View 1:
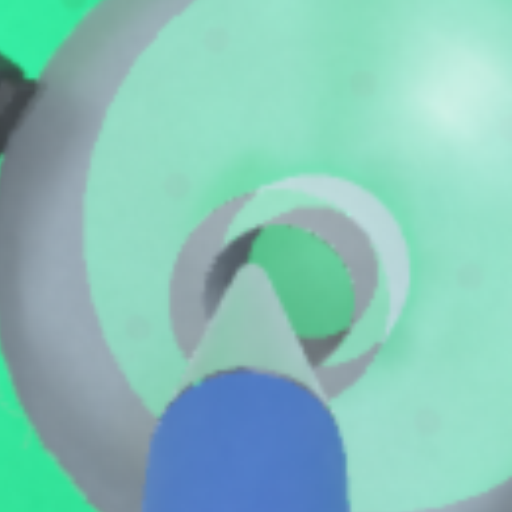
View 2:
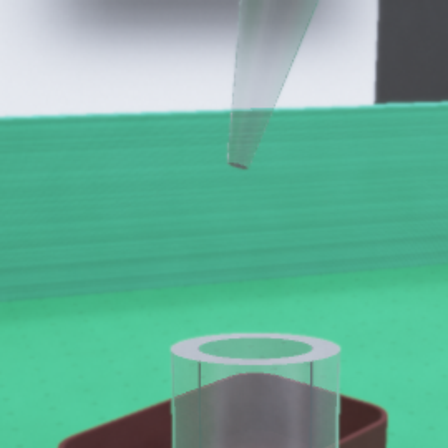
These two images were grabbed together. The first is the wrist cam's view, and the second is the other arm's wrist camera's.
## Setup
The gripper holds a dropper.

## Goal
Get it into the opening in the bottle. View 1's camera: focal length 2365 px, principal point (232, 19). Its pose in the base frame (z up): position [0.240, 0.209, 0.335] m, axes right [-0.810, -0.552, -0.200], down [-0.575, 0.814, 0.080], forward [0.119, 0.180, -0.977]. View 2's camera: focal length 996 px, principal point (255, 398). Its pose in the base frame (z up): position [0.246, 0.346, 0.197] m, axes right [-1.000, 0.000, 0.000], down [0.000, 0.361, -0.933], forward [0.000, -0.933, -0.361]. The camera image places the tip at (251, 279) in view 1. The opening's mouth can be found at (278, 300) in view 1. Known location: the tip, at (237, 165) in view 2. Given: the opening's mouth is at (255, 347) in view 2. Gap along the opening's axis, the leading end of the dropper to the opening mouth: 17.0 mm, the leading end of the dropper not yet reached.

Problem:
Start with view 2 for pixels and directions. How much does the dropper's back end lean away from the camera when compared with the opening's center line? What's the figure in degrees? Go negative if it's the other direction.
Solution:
-10
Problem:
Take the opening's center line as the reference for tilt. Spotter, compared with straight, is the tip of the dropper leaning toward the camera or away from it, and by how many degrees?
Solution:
Away from the camera, 10°
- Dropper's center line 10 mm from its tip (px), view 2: (264, 57)
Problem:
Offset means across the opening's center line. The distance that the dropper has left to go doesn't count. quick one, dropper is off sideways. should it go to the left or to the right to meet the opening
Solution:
to the right
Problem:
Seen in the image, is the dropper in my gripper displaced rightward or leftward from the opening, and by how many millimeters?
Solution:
Leftward, 2 mm
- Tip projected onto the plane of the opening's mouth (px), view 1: (278, 260)
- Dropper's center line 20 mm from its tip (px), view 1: (248, 401)
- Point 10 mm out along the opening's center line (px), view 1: (262, 313)
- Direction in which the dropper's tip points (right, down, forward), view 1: [0.02, -0.25, 0.97]
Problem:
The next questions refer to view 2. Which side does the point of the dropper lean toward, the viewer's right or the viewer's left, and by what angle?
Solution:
The viewer's left, 14°
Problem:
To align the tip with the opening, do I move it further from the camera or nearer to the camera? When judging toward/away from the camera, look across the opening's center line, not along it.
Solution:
Nearer
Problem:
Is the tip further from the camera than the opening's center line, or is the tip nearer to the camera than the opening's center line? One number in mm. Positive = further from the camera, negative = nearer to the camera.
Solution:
2
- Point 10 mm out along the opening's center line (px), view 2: (255, 243)
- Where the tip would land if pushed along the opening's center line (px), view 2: (238, 343)
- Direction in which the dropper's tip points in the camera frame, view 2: [-0.25, 0.89, 0.38]
